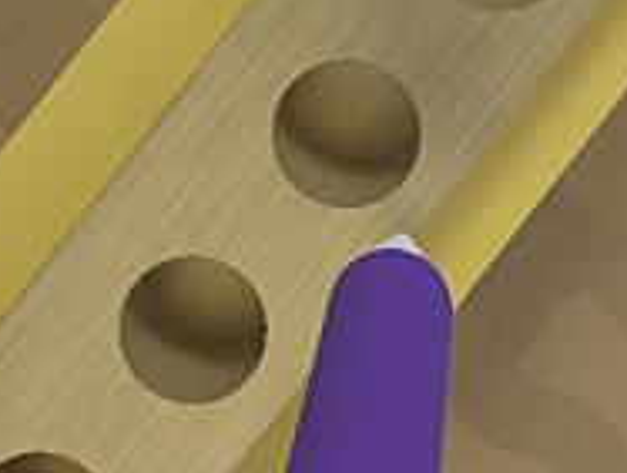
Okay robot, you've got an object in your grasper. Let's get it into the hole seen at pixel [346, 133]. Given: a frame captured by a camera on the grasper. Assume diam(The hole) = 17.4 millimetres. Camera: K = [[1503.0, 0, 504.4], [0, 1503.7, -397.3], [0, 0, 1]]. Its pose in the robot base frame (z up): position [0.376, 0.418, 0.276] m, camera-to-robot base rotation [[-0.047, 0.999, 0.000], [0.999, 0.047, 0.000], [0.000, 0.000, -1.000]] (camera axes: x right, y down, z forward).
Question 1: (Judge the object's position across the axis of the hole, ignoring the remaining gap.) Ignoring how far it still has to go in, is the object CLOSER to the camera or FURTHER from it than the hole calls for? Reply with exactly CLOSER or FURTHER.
FURTHER

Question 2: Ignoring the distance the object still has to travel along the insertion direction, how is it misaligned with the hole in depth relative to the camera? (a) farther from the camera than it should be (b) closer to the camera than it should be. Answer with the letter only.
a

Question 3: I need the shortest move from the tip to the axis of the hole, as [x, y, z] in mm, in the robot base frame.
[-11.6, -7.1, 0.0]

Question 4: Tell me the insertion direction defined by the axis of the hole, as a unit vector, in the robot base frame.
[0.00, 0.00, -1.00]

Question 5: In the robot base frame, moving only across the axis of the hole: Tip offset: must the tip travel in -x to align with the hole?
yes

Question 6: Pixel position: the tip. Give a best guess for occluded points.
(401, 242)

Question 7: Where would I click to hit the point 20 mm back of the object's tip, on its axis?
(387, 326)

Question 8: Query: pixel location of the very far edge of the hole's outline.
(330, 206)

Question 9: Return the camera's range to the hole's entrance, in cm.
18.6 cm

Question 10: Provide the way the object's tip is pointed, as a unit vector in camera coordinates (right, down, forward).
[0.00, 0.00, 1.00]

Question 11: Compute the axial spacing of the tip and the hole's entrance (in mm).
1.8

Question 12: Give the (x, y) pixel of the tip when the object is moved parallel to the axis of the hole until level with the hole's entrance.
(402, 236)

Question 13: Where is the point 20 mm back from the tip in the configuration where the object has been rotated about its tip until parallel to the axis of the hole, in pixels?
(387, 326)

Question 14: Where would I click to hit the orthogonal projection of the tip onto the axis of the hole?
(344, 139)
